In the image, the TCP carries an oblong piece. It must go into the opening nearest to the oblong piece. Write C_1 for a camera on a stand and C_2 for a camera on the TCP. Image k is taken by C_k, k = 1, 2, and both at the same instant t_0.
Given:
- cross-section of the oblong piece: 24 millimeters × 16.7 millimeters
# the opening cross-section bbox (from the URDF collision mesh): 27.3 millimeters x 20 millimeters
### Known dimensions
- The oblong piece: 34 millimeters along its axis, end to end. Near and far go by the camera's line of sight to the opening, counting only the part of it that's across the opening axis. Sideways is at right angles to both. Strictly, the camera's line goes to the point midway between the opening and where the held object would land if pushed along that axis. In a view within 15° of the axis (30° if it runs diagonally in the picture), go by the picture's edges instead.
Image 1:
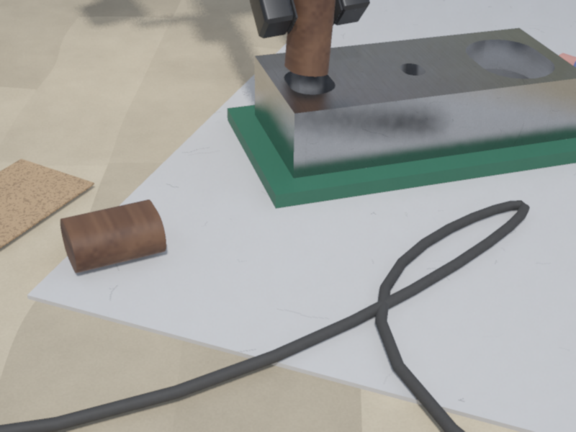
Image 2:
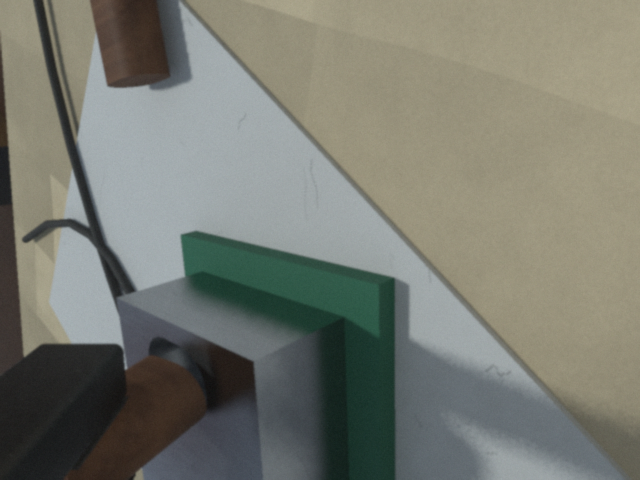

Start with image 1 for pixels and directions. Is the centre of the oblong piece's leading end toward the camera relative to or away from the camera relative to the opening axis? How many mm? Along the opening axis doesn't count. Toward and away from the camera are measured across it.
4.3 mm away

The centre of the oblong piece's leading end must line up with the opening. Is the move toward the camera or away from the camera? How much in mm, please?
4.3 mm toward

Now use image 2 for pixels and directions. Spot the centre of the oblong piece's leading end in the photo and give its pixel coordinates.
x=172, y=387

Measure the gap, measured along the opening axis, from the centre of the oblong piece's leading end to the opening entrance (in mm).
3.7

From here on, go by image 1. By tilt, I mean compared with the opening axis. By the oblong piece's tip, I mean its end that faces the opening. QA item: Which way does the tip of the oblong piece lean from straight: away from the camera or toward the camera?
The tip leans 9° toward the camera.

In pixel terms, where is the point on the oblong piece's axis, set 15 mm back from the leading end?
x=309, y=34

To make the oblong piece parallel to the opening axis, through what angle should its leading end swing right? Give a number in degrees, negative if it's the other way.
4

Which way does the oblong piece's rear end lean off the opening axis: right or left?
right

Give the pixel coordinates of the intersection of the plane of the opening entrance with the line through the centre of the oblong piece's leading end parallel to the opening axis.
x=306, y=77

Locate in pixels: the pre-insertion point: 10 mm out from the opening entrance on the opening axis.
x=310, y=59

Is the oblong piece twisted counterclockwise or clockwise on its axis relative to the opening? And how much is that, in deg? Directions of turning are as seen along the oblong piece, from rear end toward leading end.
1 degree counterclockwise

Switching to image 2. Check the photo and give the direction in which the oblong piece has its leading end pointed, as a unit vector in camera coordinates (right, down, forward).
[0.56, -0.34, 0.75]

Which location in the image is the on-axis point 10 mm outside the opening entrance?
x=141, y=392

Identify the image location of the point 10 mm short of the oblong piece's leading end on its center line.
x=140, y=410

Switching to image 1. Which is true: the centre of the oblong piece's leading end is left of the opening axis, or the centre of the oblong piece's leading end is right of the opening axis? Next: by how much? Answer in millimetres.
1.5 mm left

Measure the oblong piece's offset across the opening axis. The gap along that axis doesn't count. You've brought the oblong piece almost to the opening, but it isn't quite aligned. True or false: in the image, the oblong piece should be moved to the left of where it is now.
False

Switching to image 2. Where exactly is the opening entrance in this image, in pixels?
x=175, y=376

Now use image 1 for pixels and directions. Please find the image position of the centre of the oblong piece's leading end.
x=306, y=69

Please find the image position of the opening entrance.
x=309, y=81

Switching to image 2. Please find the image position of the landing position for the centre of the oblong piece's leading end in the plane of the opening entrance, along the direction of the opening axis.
x=185, y=381
